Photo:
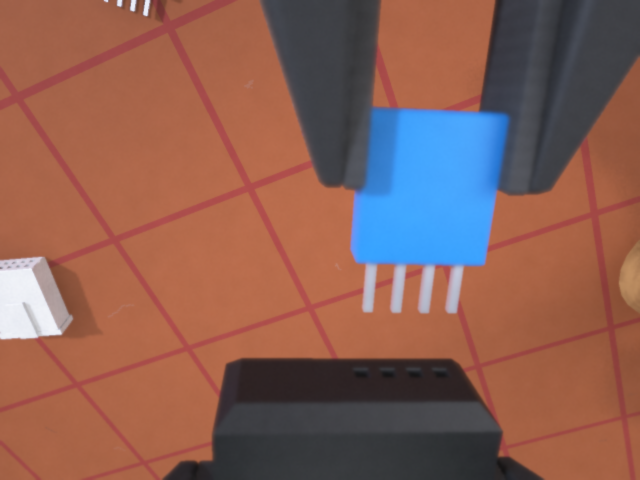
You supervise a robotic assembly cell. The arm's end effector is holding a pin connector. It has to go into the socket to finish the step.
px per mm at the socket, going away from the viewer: 4.2
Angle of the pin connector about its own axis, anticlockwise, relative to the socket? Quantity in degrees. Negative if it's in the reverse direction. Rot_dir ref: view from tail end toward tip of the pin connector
0
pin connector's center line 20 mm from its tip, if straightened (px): [428, 146]
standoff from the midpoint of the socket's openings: 8.8 mm
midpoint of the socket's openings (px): [402, 372]
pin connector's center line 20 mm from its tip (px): [428, 146]
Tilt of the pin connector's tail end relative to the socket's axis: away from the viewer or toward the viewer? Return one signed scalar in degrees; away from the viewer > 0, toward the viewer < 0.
0
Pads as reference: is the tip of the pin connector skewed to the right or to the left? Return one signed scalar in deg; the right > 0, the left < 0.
0
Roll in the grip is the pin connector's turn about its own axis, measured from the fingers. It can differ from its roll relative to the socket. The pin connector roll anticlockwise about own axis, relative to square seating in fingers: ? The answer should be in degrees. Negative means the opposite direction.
0
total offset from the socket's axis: 0.0 mm
